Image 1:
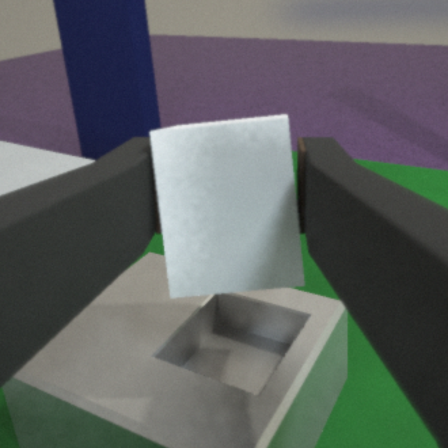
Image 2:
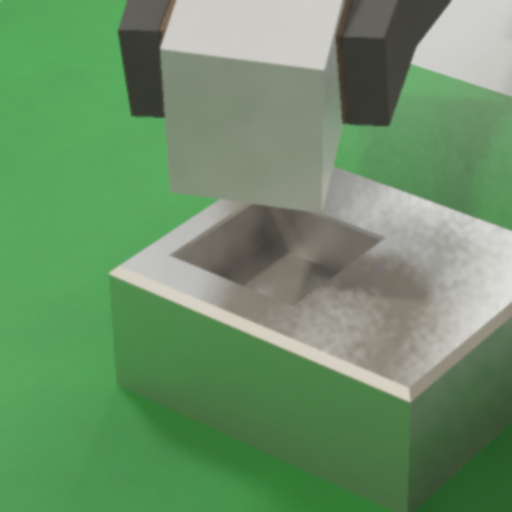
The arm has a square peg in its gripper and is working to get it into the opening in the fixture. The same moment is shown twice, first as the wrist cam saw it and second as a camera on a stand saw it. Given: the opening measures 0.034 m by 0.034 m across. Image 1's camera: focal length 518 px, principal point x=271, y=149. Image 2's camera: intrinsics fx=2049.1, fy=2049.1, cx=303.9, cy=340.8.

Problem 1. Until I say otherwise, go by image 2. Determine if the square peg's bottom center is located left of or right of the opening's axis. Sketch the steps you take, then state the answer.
Bottom at x=260, y=148, opening at x=278, y=246
Gap along the axis ≈ 23.8 mm
Pushed straight in, it lands at x=262, y=239
Its miss has a component of 15.4 px left
Scale that way ≈ 4.38 px/mm
Offset = 15.4 / 4.38 = 3.5 mm
Answer: Left
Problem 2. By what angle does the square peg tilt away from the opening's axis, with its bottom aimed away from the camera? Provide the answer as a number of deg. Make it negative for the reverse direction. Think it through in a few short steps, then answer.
If it were straight, the square peg would be seen about 61° from end-on
It's seen about 45° from end-on
Its back end leans 61 - 45 = 16° closer to the camera, so its bottom points farther from the camera
Answer: +16
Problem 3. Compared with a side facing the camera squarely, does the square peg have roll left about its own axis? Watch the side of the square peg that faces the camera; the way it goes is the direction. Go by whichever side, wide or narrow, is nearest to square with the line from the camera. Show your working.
Across its bottom, its midline runs from x=186, y=138 to x=335, y=158
Square to the camera, that would run from x=184, y=149 to x=336, y=147
So it's rolled about 12° left
Answer: Yes
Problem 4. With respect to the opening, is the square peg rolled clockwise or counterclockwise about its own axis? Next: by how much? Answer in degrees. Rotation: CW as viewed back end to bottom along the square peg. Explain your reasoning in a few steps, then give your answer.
Across its bottom, its midline runs from x=186, y=138 to x=335, y=158
Matched to the opening, that would run from x=201, y=116 to x=321, y=181
So it's rolled about 26° counterclockwise
Answer: 26° counterclockwise
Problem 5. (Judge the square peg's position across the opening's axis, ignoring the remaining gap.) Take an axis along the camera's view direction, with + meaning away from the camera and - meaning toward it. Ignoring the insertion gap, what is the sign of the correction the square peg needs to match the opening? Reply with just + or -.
-
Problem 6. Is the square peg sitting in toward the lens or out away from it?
out
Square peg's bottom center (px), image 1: x=242, y=270
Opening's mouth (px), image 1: x=234, y=334
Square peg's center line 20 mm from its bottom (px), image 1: x=235, y=200
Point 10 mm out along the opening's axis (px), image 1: x=232, y=306
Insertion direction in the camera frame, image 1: [0.05, 0.94, 0.35]
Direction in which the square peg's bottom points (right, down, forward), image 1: [0.10, 0.99, 0.09]
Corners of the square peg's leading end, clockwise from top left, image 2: x=202, y=87, x=347, y=106, x=321, y=213, x=169, y=192
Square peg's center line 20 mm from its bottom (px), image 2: x=259, y=82
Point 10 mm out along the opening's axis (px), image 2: x=277, y=208
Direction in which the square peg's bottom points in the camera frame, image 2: [0.00, 0.64, 0.77]
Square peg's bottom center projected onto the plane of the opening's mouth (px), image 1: x=248, y=339
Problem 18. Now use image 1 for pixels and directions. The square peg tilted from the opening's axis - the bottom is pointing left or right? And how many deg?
2° right
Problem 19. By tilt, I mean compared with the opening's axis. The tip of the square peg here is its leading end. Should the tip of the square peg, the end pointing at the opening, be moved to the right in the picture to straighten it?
No
